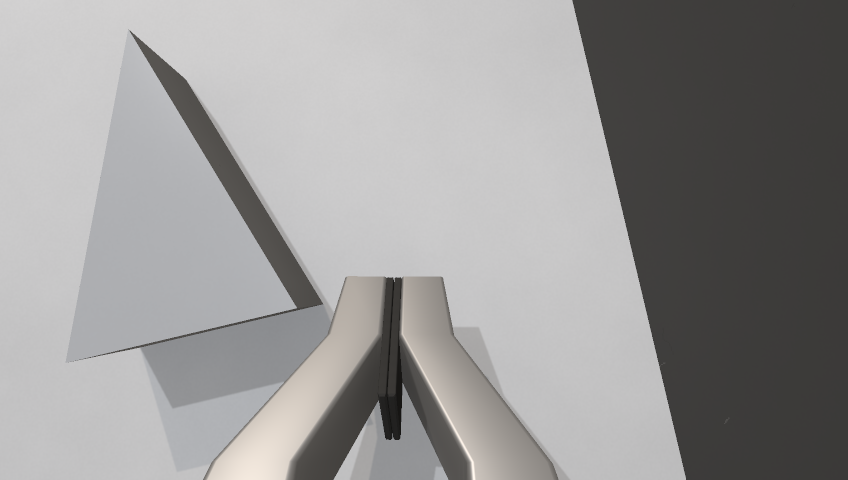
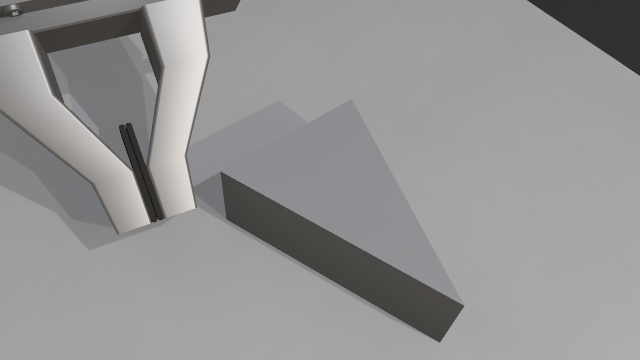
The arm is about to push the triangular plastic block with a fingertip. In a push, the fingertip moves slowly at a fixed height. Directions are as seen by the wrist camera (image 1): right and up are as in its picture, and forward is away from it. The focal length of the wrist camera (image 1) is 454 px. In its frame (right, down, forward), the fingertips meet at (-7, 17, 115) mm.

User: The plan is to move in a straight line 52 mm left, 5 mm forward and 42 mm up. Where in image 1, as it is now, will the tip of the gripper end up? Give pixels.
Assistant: (201, 144)

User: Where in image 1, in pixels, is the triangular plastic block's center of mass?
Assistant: (192, 234)

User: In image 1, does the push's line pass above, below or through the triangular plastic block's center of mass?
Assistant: Above it

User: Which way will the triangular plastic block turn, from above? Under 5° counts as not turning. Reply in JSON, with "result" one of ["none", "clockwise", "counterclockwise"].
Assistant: {"result": "counterclockwise"}

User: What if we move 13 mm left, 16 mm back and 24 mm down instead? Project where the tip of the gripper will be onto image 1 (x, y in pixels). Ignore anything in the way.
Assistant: (333, 425)
